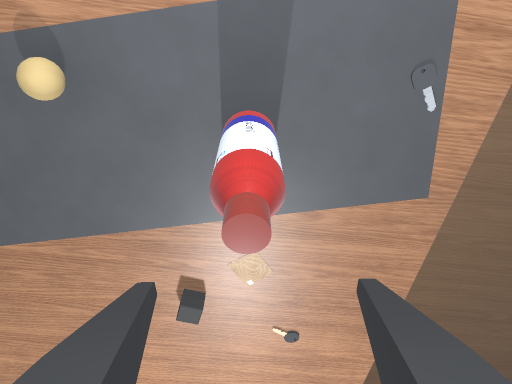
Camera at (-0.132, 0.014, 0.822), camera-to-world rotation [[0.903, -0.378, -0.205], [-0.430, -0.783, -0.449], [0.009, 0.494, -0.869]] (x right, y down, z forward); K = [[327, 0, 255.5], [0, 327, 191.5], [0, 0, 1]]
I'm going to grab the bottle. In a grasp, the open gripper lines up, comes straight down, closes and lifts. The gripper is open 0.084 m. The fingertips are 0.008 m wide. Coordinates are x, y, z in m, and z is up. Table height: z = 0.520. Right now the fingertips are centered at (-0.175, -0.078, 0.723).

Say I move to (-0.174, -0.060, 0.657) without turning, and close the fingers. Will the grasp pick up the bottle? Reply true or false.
false

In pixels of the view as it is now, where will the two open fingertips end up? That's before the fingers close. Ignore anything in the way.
(168, 178) and (316, 176)

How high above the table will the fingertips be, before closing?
0.137 m

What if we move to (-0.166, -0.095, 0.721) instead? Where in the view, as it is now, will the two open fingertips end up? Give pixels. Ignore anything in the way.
(195, 302) and (385, 299)

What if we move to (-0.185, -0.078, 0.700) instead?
(150, 258) and (323, 255)

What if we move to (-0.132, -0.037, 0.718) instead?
(197, 160) and (438, 156)

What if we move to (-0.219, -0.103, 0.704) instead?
(121, 317) and (279, 314)

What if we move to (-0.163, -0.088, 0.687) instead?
(203, 239) and (365, 237)

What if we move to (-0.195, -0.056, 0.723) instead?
(81, 268) and (291, 265)

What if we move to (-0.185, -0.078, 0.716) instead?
(139, 282) and (328, 279)
